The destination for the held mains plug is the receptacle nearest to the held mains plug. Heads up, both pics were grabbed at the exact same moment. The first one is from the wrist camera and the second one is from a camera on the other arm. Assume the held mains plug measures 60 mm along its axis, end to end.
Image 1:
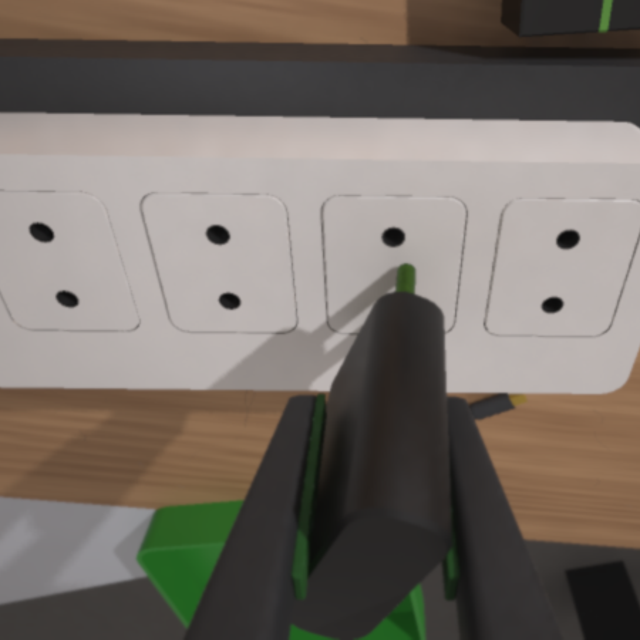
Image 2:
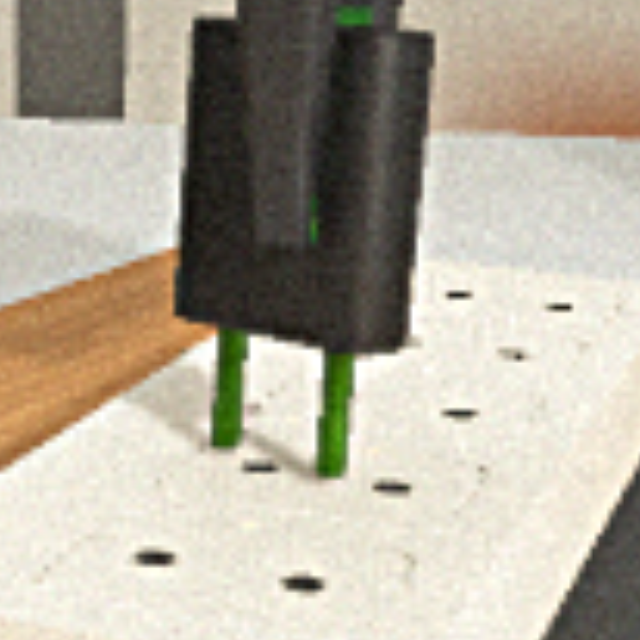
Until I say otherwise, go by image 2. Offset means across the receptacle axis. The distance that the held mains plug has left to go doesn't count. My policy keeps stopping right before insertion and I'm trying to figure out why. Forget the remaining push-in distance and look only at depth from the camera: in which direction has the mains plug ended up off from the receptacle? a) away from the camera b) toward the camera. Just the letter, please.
a

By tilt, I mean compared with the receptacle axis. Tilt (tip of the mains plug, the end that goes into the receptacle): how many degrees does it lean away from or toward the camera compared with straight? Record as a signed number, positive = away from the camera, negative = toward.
-5°

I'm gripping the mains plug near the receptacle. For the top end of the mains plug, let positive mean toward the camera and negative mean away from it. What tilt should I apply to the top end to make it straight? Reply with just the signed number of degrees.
5

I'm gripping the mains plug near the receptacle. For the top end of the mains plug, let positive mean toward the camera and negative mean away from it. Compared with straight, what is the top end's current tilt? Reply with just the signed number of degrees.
-5

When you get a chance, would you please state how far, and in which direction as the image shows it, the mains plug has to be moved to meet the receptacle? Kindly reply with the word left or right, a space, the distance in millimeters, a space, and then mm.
right 6.8 mm
